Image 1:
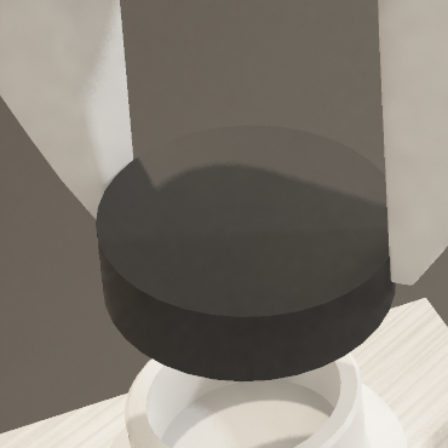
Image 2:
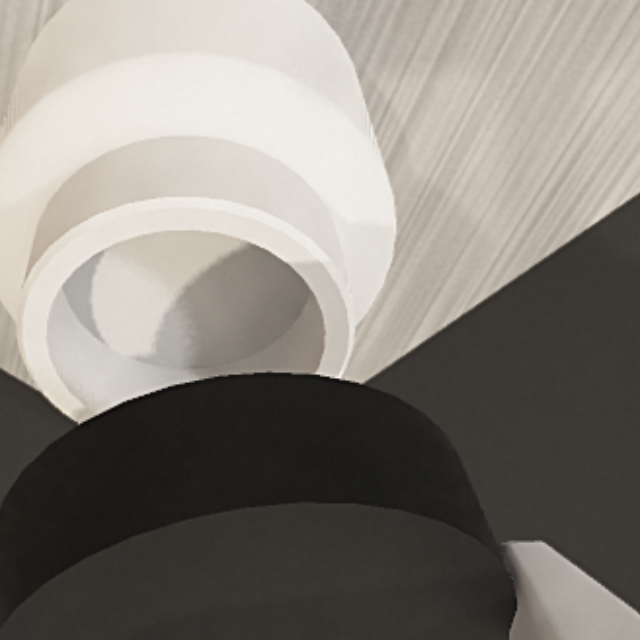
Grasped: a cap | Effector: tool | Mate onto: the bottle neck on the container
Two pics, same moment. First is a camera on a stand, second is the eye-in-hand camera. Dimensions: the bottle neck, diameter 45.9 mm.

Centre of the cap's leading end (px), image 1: [253, 275]
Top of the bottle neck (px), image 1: [244, 390]
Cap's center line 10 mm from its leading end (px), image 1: [253, 233]
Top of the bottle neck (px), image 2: [186, 344]
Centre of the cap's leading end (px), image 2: [234, 538]
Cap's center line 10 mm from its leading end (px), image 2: [248, 621]
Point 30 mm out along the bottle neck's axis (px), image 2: [183, 526]
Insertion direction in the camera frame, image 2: [-0.02, -0.65, 0.76]
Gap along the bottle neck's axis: 31.1 mm
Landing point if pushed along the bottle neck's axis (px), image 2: [227, 348]
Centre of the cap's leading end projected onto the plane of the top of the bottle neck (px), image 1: [268, 400]

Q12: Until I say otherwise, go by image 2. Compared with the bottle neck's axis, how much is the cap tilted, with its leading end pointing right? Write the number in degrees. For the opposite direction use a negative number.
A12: -6

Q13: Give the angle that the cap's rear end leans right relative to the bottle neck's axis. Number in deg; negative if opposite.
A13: +6

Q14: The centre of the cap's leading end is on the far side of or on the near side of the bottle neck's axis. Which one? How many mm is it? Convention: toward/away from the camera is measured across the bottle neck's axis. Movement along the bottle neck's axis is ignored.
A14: Far side, 0.8 mm

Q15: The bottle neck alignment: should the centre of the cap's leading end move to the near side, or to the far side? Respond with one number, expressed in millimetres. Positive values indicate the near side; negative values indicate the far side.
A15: +0.8

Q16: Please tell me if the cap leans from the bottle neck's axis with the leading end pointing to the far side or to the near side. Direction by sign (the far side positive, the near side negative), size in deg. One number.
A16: -1

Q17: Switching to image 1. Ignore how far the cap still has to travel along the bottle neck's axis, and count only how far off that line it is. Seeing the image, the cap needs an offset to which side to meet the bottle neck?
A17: The left

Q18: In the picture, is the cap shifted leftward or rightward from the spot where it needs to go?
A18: It's shifted rightward.
